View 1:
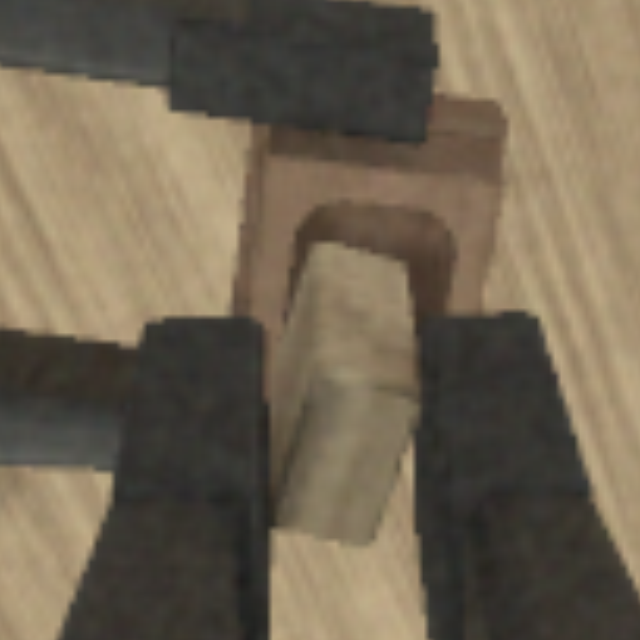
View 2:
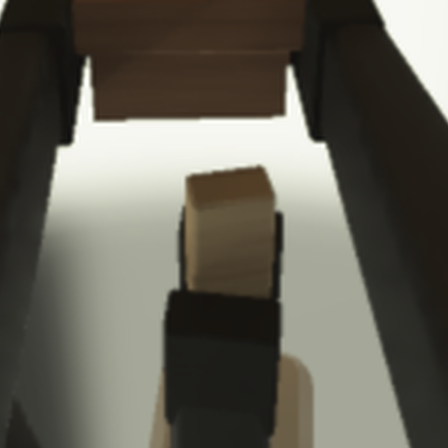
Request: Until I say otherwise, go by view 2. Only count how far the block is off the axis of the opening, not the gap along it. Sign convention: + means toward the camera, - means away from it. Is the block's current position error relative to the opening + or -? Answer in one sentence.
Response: The error is +.

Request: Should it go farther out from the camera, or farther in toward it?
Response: Farther out from the camera, 4.0 mm.

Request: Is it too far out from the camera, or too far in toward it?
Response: Too far in toward the camera, 4.0 mm.

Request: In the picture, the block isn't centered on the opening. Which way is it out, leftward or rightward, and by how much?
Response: Rightward, 7.3 mm

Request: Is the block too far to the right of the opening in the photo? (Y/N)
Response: Y
